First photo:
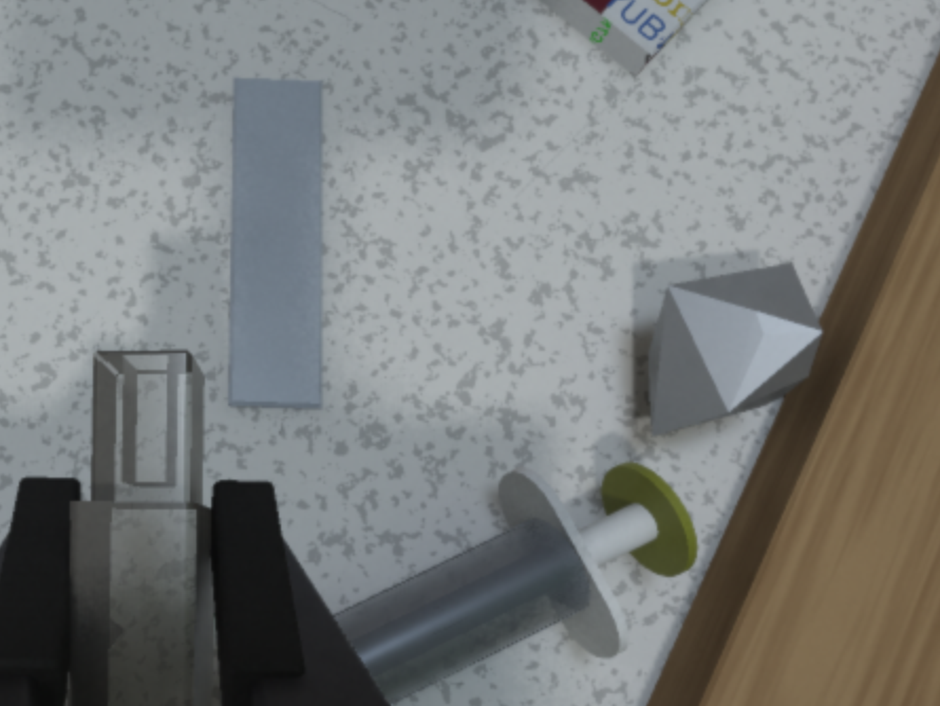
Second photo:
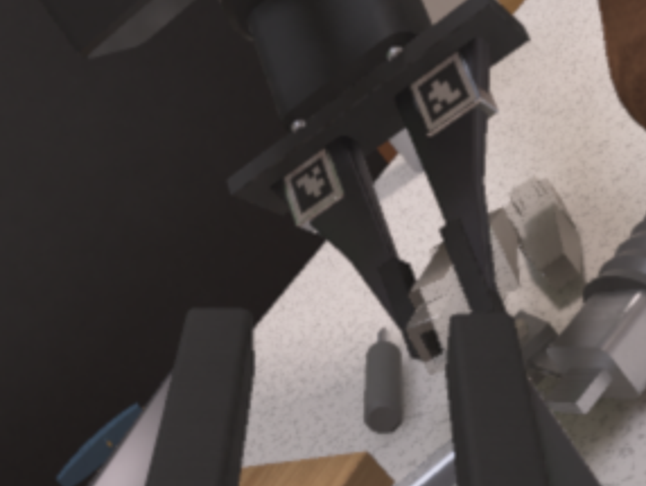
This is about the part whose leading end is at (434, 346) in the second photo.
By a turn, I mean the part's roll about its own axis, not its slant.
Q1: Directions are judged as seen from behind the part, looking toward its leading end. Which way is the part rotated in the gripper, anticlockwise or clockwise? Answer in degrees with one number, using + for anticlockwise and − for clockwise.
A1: 9
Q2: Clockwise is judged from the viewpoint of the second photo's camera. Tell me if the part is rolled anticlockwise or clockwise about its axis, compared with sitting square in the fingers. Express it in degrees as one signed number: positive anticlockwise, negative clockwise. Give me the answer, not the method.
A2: -9
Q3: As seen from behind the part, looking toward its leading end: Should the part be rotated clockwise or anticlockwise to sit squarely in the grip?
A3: clockwise
